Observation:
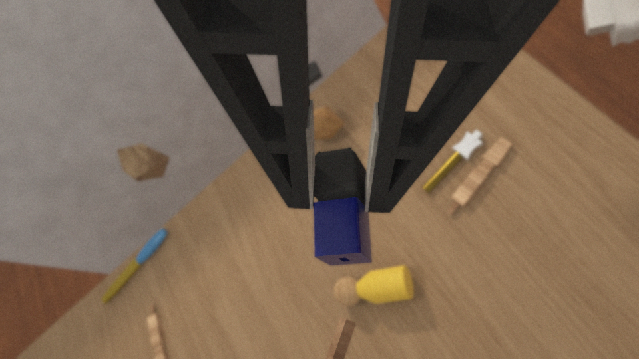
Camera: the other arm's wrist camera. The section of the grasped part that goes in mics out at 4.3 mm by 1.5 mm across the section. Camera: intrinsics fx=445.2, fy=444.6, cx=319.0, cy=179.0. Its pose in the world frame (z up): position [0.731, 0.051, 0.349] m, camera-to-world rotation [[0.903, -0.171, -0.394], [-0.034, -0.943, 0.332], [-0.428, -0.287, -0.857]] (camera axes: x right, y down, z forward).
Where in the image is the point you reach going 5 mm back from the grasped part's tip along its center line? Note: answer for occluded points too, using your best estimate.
[340, 343]
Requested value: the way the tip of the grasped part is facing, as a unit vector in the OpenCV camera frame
[0.35, -0.89, 0.27]
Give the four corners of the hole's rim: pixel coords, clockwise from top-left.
[337, 258], [345, 257], [350, 261], [343, 261]
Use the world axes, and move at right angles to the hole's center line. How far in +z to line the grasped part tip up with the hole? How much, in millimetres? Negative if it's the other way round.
+1.2
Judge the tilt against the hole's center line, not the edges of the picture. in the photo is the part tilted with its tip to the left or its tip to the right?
right
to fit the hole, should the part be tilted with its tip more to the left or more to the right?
left
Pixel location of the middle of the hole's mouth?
[344, 259]
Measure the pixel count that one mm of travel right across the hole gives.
4.6
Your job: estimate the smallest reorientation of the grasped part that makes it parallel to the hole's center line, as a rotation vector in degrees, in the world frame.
[7, 0, 22]
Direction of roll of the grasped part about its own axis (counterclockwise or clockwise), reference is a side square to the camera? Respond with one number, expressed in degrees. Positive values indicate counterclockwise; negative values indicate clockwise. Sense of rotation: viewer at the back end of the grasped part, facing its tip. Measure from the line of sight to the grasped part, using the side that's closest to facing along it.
+31
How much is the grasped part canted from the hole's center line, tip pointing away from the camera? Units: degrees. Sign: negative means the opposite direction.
-2
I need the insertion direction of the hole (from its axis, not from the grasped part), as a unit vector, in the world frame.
[0.00, 1.00, -0.02]
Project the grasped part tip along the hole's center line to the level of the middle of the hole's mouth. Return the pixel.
[345, 260]
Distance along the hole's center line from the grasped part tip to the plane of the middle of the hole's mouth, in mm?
12.4 mm
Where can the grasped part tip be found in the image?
[348, 319]
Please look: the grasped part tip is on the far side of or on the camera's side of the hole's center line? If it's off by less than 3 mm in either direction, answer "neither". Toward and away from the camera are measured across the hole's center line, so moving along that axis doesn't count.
neither
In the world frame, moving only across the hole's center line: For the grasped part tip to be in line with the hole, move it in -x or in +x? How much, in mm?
0.2 mm +x
